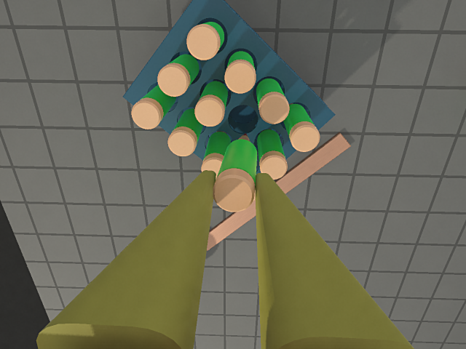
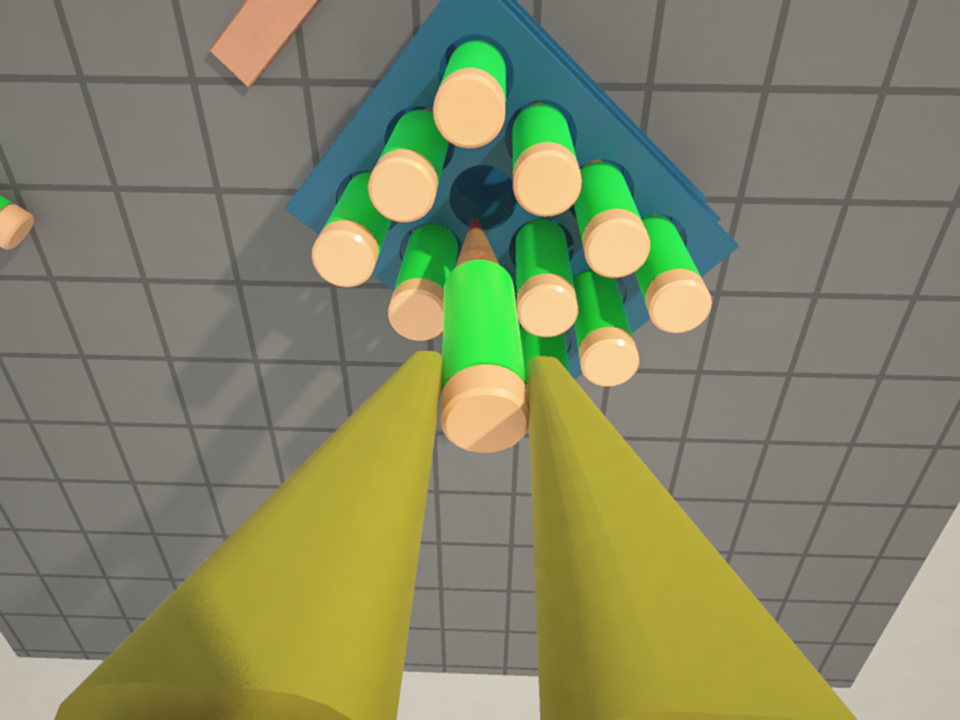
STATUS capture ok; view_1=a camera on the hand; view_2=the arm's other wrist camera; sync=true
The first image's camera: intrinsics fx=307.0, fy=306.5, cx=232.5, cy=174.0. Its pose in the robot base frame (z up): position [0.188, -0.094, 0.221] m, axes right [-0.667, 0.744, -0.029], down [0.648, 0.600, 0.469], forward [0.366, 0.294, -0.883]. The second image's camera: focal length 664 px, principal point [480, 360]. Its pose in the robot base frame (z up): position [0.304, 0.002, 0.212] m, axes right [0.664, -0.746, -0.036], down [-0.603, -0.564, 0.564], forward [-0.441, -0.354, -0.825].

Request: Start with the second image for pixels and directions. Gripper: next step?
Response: Tilt the held item's rear end 4° left and 4° towards the camera, pivoting on its leading end. Move the held item 2 mm right and 2 mm away from the camera. Then guide it straight in.
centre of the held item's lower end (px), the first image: [245, 134]
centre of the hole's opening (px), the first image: [243, 119]
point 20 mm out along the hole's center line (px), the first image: [243, 128]
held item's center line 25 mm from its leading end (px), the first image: [242, 146]
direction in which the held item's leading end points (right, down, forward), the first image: [0.10, -0.41, 0.91]
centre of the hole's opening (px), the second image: [483, 198]
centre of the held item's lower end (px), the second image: [475, 221]
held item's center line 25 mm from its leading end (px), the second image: [477, 264]
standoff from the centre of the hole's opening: 25 mm
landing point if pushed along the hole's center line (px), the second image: [478, 191]
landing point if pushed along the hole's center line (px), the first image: [245, 122]
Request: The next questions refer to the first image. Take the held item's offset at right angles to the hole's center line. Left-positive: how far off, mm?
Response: -2 mm
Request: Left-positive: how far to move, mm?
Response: 2 mm
